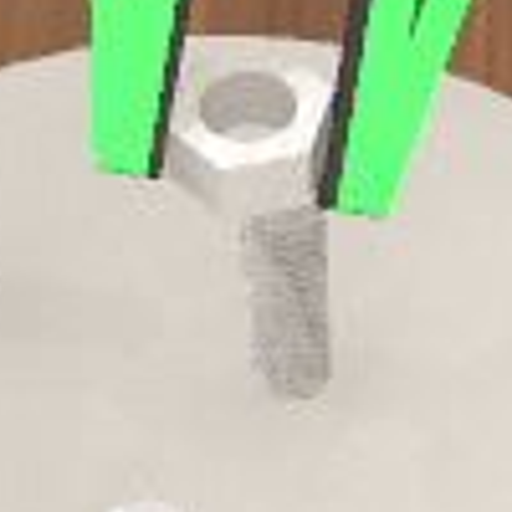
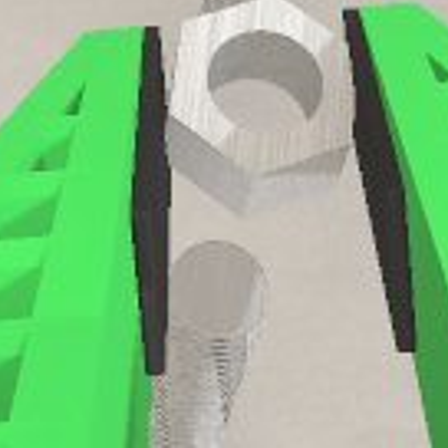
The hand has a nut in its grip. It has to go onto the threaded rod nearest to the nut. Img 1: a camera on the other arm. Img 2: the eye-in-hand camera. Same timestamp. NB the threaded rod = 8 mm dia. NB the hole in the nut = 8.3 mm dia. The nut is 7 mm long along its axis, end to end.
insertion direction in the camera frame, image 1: [0.01, 0.65, 0.76]
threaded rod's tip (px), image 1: (280, 198)
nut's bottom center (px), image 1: (251, 160)
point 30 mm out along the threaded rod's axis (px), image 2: (281, 82)
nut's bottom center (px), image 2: (252, 129)
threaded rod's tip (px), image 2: (218, 287)
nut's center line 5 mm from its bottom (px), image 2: (262, 94)
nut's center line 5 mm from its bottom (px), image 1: (248, 120)
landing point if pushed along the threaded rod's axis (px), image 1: (259, 251)
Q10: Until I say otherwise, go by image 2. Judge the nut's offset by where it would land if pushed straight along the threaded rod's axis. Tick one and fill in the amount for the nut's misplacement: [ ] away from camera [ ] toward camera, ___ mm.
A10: Away from camera, 6.5 mm
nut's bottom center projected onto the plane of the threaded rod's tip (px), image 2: (230, 207)
